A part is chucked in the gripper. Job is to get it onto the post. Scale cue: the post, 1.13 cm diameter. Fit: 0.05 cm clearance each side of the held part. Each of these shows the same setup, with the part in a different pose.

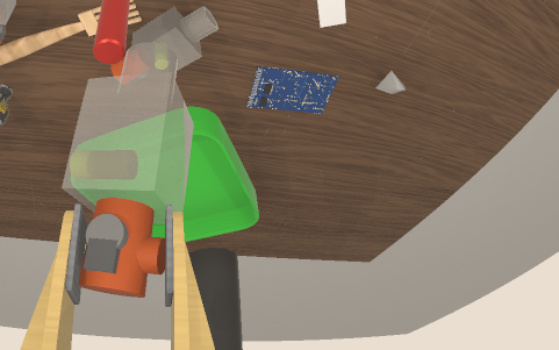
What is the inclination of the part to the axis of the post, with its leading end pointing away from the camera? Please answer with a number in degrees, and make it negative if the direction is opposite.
-15
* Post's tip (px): [108, 53]
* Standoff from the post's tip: 3 mm

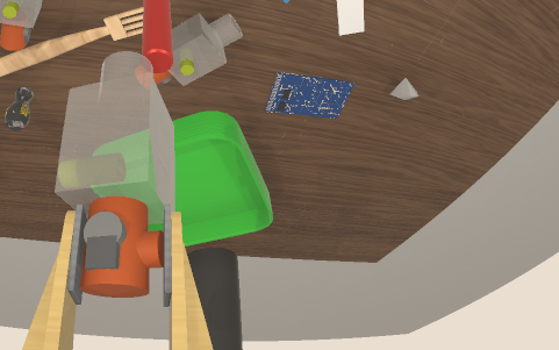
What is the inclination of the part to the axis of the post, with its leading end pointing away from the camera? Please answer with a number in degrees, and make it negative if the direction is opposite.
-8
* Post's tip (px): [157, 62]
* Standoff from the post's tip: 2 mm

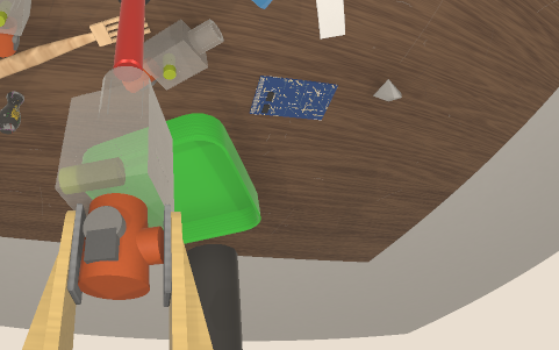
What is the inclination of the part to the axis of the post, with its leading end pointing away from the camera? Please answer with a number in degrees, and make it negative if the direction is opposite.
0
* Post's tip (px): [127, 72]
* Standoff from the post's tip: 7 mm

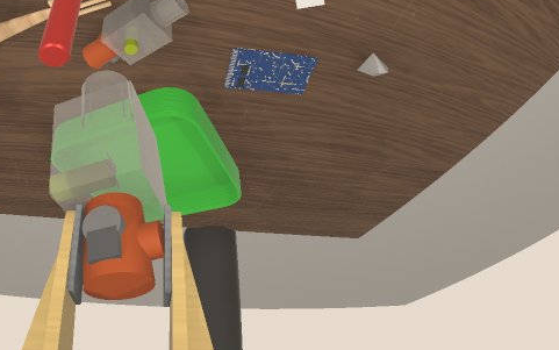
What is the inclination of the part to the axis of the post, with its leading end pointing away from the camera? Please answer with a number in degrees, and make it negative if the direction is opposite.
8
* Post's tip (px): [53, 56]
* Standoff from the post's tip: 2 mm

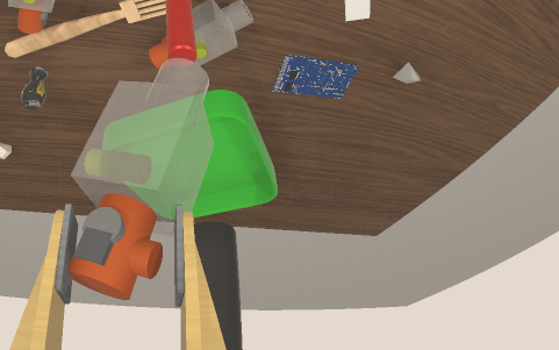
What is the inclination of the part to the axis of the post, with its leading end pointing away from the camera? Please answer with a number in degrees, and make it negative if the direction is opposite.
-1
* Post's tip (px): [182, 57]
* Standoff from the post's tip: 16 mm
